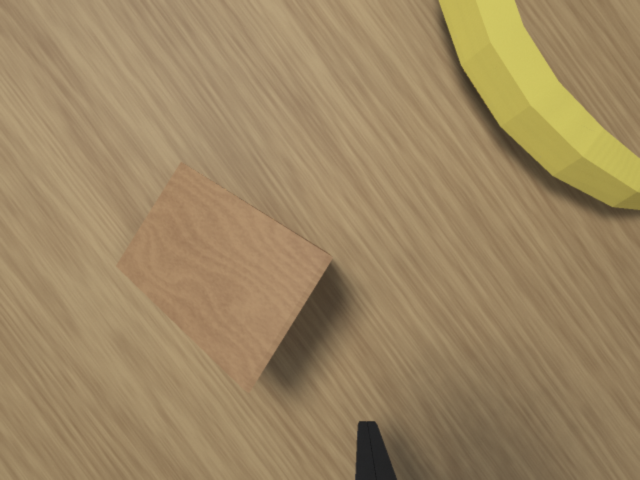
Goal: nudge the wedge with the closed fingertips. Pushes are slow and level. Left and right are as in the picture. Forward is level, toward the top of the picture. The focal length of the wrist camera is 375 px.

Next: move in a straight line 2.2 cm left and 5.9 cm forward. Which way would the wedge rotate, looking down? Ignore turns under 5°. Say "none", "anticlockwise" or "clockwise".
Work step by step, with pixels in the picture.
The push goes from [366, 424] to [300, 249].
In the picture, it goes mostly up.
The center of mass is at [238, 275]. Projected to the push's height, it's at [226, 280].
The push's line passes right of the center of mass.
Pushing up, right of the center of mass, turns it counterclockwise.
Answer: anticlockwise

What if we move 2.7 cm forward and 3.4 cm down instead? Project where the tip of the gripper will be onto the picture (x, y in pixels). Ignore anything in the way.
[355, 322]

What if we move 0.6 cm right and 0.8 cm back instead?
[385, 448]
